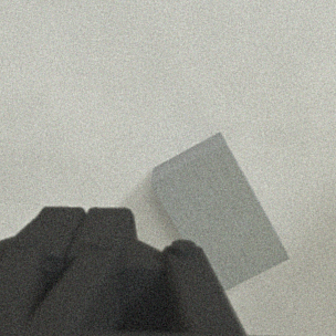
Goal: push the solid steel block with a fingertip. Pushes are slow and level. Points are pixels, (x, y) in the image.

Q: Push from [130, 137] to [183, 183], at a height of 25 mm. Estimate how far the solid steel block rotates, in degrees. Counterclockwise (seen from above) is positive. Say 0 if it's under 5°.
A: 0
